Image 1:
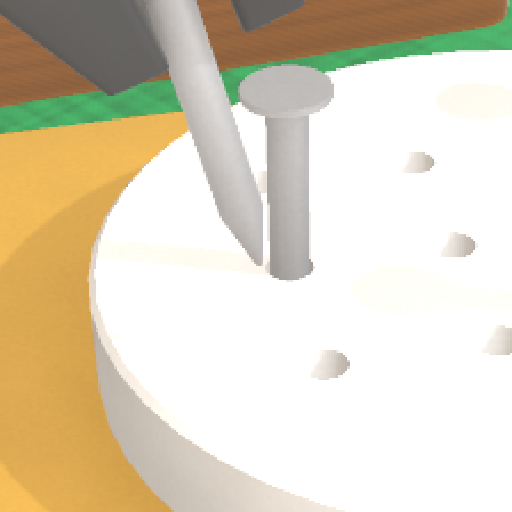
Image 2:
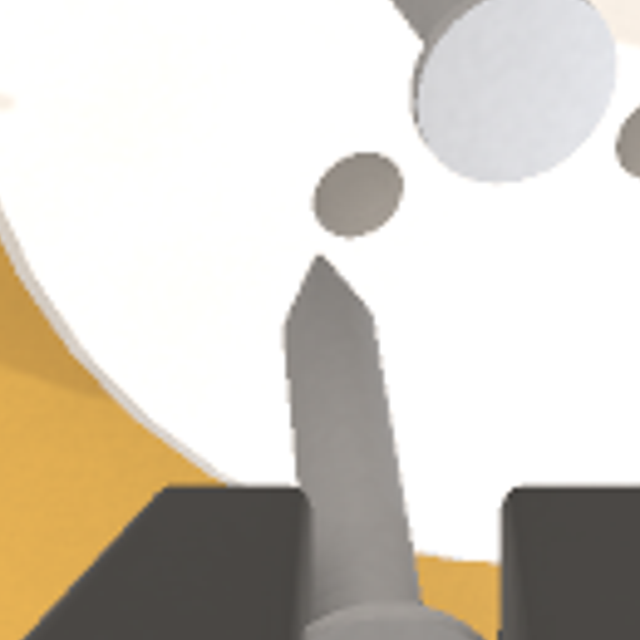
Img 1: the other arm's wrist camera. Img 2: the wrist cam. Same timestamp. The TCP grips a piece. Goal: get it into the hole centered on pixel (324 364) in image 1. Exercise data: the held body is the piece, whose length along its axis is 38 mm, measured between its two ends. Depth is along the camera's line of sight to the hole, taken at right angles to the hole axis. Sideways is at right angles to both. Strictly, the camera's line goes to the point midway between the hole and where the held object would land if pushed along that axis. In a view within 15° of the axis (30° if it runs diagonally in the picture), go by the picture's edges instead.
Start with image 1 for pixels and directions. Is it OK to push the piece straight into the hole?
Not yet. Tilt the piece's back end 14 degrees to the right, pivoting on its tip. Shift the piece 7 mm to the right and 3 mm nearer to the camera. Then slide it straight in.
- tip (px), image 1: (259, 264)
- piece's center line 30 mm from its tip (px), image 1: (181, 33)
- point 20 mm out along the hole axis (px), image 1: (323, 220)
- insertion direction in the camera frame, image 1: [0.06, 0.73, 0.68]
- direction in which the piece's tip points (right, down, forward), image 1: [0.31, 0.72, 0.62]
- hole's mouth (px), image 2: (358, 195)
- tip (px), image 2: (319, 259)
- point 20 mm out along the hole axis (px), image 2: (473, 377)
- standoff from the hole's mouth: 12 mm
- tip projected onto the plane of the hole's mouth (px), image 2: (258, 153)
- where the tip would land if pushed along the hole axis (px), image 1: (262, 350)
